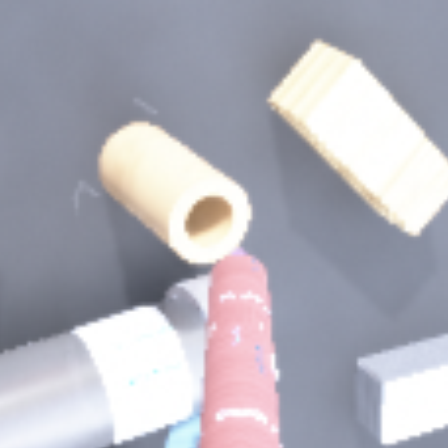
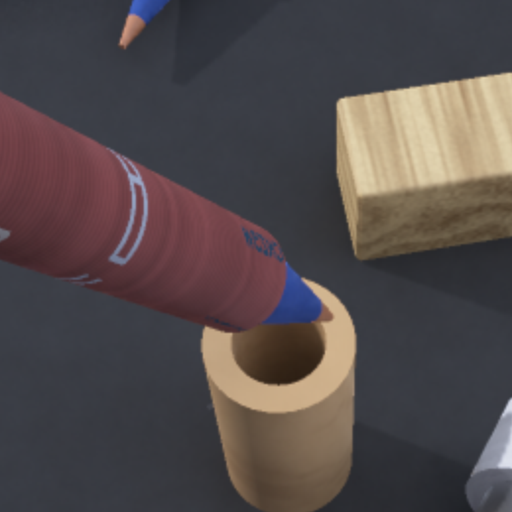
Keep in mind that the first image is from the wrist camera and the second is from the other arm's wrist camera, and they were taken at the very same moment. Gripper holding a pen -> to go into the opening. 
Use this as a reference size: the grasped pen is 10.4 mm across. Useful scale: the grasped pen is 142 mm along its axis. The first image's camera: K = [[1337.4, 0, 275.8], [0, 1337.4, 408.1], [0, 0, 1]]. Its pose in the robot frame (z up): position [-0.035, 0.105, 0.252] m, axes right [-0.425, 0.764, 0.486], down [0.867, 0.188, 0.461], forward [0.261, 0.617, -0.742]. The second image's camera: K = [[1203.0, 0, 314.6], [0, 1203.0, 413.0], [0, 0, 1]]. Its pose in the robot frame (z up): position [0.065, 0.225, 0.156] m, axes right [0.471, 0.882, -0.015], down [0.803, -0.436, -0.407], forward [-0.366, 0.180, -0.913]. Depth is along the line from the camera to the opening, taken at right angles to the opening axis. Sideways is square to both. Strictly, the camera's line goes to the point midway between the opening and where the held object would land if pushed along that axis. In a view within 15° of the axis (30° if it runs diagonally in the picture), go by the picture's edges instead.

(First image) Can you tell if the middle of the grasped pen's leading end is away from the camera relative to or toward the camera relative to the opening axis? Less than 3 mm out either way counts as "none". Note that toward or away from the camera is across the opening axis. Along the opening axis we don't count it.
Away

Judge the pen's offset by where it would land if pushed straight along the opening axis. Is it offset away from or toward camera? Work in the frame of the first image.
Away
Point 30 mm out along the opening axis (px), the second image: [264, 189]

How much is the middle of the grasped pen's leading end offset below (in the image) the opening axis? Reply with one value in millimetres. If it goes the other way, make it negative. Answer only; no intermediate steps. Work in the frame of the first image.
0.9
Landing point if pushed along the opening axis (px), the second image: [329, 339]
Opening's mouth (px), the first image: [209, 221]

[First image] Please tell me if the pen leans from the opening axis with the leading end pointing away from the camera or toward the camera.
Away

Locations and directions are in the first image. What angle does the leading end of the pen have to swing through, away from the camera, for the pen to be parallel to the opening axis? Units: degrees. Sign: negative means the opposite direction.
-27
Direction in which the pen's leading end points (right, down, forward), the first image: [-0.03, -0.37, 0.93]
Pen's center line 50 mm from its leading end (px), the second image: [52, 201]
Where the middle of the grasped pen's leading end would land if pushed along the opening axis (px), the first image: [225, 239]
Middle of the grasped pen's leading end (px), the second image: [329, 316]
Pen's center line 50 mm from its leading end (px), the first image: [238, 330]
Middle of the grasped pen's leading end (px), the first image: [238, 249]
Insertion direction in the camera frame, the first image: [-0.49, -0.46, 0.74]
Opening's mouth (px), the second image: [278, 342]
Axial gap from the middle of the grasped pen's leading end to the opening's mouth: 5.5 mm
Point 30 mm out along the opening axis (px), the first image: [285, 281]
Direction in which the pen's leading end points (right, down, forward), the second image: [0.41, 0.09, 0.91]
